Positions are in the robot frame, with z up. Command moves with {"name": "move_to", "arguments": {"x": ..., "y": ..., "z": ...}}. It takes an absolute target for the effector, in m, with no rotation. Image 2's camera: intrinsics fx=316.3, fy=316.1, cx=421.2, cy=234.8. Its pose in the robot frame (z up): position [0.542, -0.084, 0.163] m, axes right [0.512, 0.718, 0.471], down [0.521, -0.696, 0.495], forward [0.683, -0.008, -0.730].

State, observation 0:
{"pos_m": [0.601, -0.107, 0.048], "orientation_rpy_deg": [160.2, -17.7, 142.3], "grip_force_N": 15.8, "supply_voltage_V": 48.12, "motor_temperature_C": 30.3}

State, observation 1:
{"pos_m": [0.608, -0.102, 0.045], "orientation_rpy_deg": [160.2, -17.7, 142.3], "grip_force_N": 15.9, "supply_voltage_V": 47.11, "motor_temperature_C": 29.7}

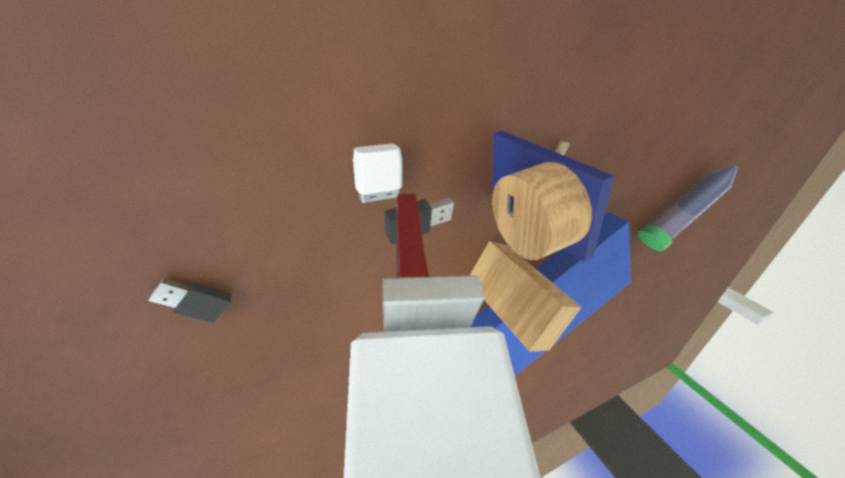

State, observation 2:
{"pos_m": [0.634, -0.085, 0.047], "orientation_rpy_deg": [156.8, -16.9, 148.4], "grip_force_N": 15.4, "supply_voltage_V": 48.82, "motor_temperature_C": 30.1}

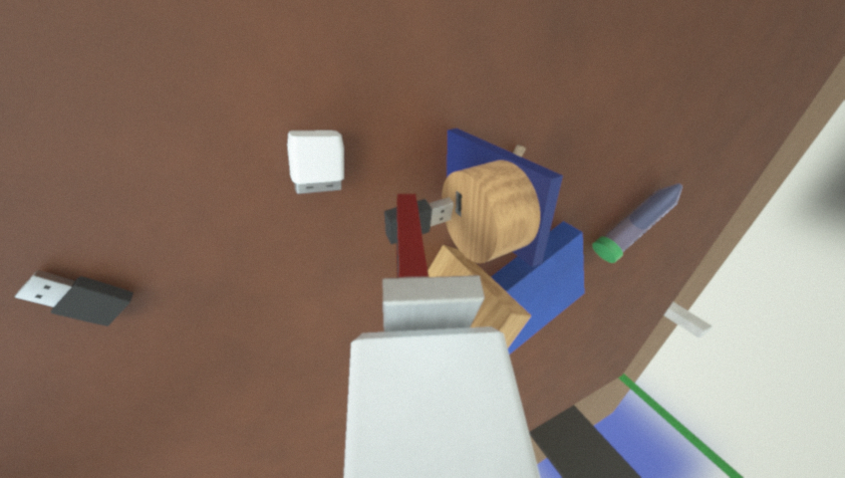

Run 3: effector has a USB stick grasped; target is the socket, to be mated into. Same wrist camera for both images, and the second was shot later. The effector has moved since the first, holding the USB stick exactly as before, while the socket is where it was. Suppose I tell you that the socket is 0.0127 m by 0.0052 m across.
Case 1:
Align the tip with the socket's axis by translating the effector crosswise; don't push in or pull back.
{"name": "move_to", "arguments": {"x": 0.634, "y": -0.085, "z": 0.046}}
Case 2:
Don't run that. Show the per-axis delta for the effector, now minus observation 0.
[0.033, 0.022, -0.001]
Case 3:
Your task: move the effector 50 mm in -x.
{"name": "move_to", "arguments": {"x": 0.584, "y": -0.085, "z": 0.047}}
